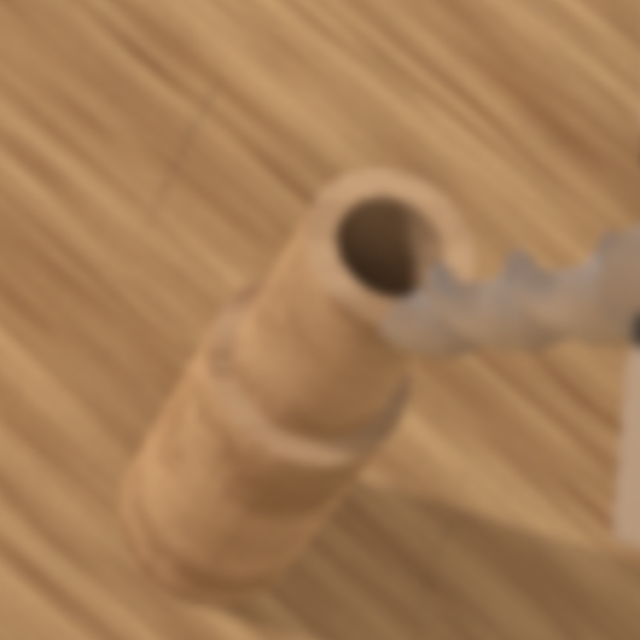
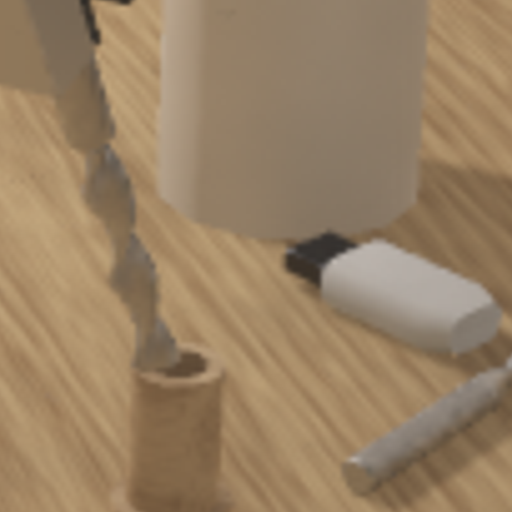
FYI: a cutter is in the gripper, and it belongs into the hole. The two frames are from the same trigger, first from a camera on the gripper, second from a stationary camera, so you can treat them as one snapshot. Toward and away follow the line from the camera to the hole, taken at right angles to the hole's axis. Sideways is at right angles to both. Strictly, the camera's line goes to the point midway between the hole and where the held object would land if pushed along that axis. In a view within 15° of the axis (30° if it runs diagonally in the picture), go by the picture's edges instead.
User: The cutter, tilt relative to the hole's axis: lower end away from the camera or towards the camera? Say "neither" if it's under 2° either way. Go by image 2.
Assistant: Away
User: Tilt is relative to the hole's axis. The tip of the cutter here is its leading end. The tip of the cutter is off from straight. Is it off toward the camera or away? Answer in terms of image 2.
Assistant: away
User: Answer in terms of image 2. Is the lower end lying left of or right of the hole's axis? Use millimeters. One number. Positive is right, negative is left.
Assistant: -3
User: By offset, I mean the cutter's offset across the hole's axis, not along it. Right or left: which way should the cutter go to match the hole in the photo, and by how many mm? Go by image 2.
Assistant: Right, 3 mm
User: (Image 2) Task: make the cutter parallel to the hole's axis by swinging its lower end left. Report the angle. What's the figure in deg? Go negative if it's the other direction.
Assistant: 12.8
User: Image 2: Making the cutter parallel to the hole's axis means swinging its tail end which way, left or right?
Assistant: Right
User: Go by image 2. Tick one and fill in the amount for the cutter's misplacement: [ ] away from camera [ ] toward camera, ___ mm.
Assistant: Toward camera, 7 mm
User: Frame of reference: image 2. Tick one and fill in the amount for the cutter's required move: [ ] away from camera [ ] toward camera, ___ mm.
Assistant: Away from camera, 7 mm
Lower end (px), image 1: (419, 313)
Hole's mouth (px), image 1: (390, 247)
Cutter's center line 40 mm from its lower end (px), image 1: (617, 288)
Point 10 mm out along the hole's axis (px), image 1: (433, 183)
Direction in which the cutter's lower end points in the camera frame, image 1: [-0.06, 0.04, 1.00]
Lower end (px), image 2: (157, 362)
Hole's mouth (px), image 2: (178, 363)
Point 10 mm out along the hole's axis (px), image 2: (181, 300)
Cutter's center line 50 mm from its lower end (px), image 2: (83, 109)
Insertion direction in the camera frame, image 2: [-0.08, 0.95, 0.30]
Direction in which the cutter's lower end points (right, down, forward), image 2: [0.12, 0.78, 0.62]
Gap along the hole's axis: 4 mm
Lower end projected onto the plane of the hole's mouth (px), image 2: (156, 384)
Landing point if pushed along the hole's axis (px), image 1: (404, 333)
